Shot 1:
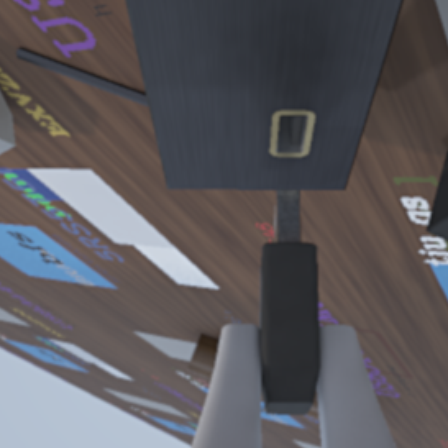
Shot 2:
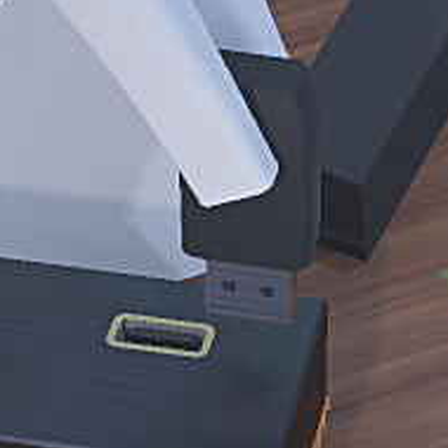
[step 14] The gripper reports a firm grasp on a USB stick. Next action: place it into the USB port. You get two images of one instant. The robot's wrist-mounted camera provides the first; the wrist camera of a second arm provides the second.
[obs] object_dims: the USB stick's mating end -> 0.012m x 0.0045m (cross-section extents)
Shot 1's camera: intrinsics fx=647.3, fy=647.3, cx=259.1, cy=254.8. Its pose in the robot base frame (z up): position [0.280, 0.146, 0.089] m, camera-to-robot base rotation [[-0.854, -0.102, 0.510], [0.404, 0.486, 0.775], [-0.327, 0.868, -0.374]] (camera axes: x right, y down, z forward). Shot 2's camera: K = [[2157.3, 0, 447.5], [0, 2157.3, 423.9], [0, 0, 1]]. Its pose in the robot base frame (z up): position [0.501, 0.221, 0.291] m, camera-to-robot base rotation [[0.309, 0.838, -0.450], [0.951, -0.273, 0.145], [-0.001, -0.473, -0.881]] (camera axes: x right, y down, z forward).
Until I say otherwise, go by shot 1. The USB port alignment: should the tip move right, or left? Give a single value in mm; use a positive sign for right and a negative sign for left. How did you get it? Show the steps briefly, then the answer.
Tip at (286, 203), USB port at (291, 134)
Gap along the axis ≈ 7.2 mm
Pushed straight in, it lands at (285, 171)
Its miss has a component of 6.7 px left
Scale that way ≈ 5.16 px/mm
Offset = 6.7 / 5.16 = 1.3 mm
Answer: 1.3

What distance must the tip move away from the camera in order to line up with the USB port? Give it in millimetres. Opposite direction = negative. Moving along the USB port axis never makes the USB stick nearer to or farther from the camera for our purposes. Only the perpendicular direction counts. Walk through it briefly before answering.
Shot 1: tip at (286, 203), USB port at (291, 134)
Shot 2: tip at (251, 310), USB port at (160, 335)
Let g be the gap along the axis, d the offset away from shot 1's camera, and s the offset to the right in shot 1
s ≈ -1.3 mm
In shot 1 it looks 13.4 mm out along the axis: 0.84 g + 0.55 d = 13.4
In shot 2 it looks 12.9 mm across the axis (right is positive): 0.98 d + 0.2 s = 12.9
Solving: g = 7.2 mm, d = 13.4 mm
Answer: -13.4
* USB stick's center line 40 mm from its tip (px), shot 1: (288, 406)
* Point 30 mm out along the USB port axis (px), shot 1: (296, 287)
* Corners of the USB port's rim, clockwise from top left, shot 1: (279, 114), (308, 114), (302, 153), (275, 153)
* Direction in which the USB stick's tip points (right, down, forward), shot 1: [0.01, -0.93, 0.38]
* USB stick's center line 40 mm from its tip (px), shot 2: (250, 72)
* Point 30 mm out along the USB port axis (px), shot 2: (151, 165)
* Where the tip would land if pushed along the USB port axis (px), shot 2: (252, 348)

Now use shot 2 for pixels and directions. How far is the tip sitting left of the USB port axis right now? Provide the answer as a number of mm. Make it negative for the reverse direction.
-13.0
